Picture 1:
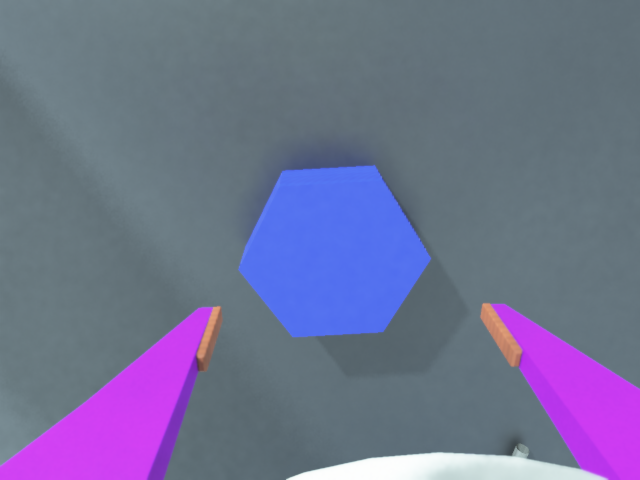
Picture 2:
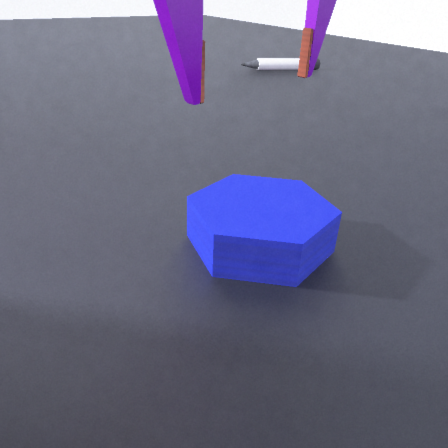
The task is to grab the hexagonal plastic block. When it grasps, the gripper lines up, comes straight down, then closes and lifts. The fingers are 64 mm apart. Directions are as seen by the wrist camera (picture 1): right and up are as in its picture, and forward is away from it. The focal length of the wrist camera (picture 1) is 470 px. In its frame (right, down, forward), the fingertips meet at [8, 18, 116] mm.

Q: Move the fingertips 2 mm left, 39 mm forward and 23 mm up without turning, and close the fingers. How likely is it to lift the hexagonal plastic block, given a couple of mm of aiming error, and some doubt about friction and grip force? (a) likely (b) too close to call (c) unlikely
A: c

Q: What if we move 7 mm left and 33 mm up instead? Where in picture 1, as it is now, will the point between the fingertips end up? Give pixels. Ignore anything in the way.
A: [322, 177]

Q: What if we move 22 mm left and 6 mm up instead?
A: [264, 286]

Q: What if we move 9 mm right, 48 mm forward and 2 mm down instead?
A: [369, 297]

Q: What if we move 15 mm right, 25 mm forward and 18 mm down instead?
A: [396, 357]
